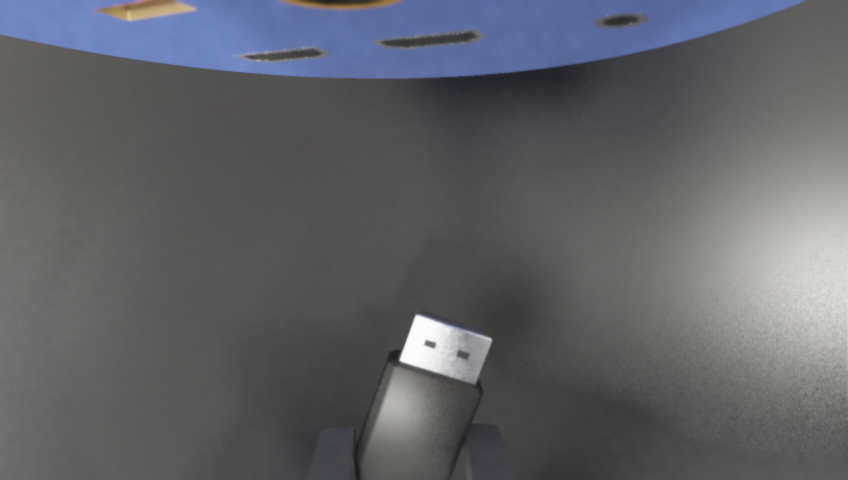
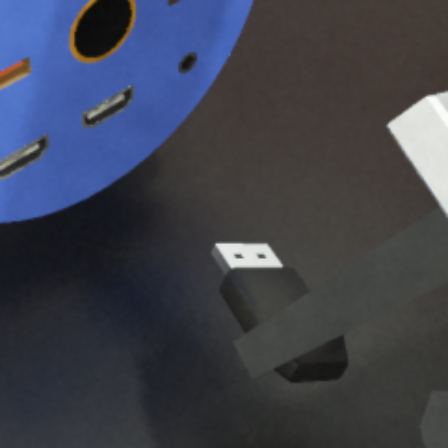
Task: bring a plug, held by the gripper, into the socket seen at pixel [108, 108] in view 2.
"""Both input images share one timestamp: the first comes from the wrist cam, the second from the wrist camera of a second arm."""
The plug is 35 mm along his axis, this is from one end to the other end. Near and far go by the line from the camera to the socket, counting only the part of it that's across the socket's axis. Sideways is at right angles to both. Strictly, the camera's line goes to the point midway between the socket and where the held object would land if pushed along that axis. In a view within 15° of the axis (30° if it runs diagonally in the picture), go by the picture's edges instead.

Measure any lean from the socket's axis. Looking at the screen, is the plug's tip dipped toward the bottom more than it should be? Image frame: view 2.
No
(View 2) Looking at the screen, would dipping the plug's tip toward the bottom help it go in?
Yes
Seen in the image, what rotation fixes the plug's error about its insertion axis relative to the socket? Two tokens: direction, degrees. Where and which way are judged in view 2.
anticlockwise 26
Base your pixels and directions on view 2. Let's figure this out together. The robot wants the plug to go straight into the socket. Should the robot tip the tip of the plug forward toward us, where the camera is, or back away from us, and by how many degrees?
Forward toward us, 16 degrees.
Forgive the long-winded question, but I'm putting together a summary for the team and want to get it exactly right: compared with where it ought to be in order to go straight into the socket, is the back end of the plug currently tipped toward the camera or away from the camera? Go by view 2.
Toward
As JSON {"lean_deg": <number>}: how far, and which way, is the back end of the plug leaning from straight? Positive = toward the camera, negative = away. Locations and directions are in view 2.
{"lean_deg": 16}
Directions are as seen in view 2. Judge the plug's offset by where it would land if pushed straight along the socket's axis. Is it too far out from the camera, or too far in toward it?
Too far out from the camera, 9.6 mm.
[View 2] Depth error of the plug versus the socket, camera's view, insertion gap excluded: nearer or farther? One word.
farther
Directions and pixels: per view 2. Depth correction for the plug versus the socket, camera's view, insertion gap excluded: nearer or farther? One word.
nearer
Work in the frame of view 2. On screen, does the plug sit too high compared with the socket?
No
